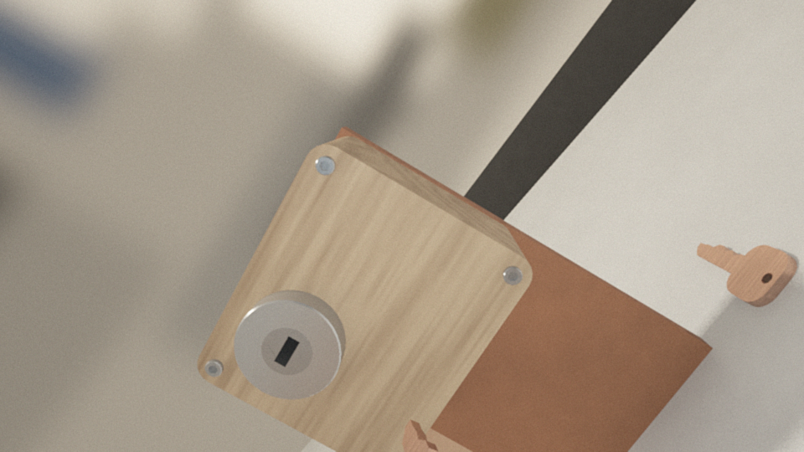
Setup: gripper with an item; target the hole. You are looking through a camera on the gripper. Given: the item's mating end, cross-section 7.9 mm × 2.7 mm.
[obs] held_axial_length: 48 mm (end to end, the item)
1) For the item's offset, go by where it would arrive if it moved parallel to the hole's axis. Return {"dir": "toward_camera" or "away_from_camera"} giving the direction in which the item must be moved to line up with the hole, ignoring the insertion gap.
{"dir": "toward_camera"}
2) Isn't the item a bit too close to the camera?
No
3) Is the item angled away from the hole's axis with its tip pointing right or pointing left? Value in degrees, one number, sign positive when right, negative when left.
-14
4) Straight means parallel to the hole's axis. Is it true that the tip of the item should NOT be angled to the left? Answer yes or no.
yes
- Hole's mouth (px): [286, 351]
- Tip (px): [412, 424]
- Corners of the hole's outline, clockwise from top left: [288, 335], [299, 342], [285, 367], [273, 361]
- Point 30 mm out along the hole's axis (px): [247, 417]
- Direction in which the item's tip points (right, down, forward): [-0.19, -0.26, 0.95]
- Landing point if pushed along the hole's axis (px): [413, 403]
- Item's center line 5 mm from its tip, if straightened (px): [411, 437]
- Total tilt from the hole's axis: 14 deg
